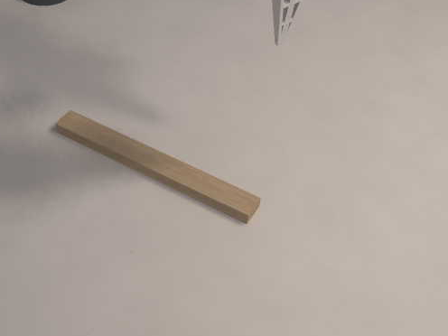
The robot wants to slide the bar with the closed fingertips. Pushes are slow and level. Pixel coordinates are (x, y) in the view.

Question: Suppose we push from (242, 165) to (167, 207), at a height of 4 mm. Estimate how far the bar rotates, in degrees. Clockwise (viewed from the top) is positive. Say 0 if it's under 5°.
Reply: 27

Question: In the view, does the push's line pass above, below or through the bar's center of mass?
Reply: Below it

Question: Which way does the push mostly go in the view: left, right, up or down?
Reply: left
